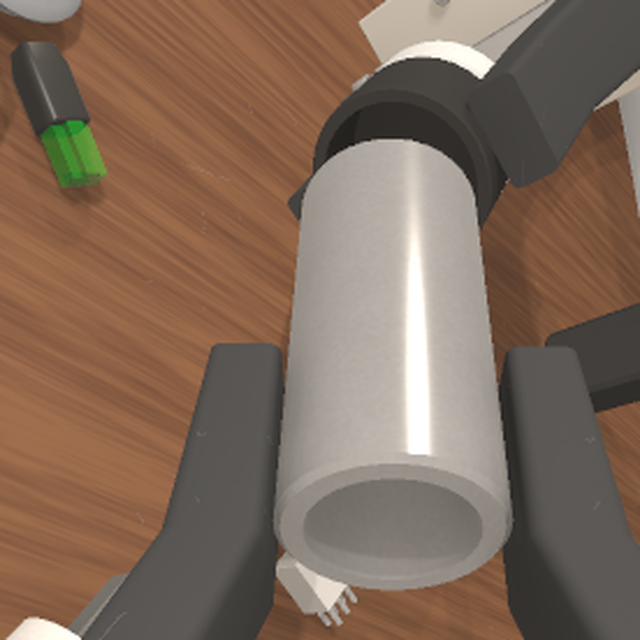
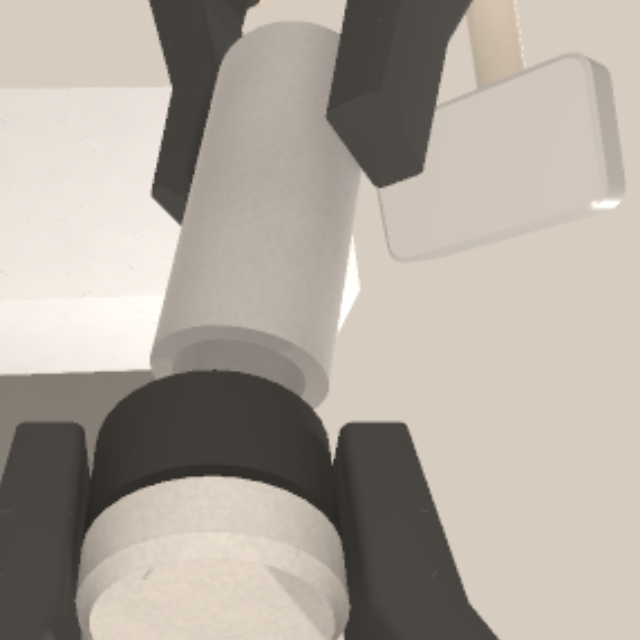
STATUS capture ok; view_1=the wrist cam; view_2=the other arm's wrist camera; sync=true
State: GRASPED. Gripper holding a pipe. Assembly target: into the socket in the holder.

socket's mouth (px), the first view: [398, 184]
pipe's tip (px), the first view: [388, 218]
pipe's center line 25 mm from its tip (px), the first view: [389, 325]
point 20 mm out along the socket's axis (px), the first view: [359, 234]
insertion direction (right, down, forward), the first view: [0.36, -0.62, 0.70]
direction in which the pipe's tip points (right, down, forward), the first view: [0.02, -0.78, 0.62]
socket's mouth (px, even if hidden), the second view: [212, 457]
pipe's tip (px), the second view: [238, 377]
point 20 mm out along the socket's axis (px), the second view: [212, 365]
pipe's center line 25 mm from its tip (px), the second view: [263, 246]
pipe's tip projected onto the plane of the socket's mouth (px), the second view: [240, 455]
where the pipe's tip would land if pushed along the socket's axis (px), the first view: [418, 177]
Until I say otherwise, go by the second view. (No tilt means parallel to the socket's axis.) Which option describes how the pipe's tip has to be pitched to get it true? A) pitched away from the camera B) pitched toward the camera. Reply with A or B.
B
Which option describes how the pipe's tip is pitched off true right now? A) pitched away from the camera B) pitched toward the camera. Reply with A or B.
A
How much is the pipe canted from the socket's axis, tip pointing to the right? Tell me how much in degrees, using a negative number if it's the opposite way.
-10.6
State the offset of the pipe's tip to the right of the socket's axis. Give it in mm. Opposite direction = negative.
4.0
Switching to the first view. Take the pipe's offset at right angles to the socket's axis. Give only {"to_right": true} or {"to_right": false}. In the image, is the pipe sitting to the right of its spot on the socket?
{"to_right": true}
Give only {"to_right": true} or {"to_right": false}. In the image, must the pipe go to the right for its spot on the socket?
{"to_right": false}
